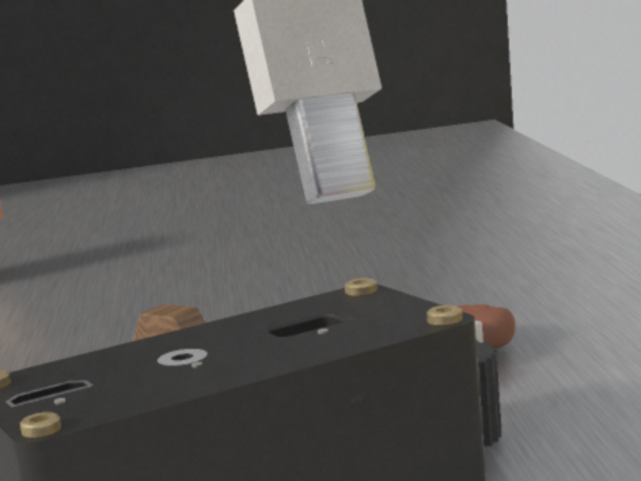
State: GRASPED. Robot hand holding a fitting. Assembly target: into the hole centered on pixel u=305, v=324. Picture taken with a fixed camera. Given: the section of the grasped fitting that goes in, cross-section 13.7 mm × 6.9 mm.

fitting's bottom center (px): (341,196)
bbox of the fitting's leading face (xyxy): [306, 188, 377, 204]
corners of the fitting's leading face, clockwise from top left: (306,204), (319,197), (377,188), (362,195)
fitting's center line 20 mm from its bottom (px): (319,98)
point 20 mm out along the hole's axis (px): (294,228)
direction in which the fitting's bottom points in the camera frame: [0.22, 0.98, 0.00]
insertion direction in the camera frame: [0.12, 0.93, 0.34]
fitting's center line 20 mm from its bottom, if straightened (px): (330,94)
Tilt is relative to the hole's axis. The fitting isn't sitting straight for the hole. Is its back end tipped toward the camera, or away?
Away
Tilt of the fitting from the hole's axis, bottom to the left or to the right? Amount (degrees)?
right, 6 degrees
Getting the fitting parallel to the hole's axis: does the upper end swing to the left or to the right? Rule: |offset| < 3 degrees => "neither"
right
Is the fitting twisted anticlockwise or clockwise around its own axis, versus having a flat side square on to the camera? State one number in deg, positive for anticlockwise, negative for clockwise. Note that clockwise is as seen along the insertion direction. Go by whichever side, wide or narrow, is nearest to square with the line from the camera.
29
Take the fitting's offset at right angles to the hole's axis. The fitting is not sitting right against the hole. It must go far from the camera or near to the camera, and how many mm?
Near to the camera, by 4.7 mm.
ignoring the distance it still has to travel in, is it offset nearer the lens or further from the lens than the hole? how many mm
further from the lens, 4.7 mm
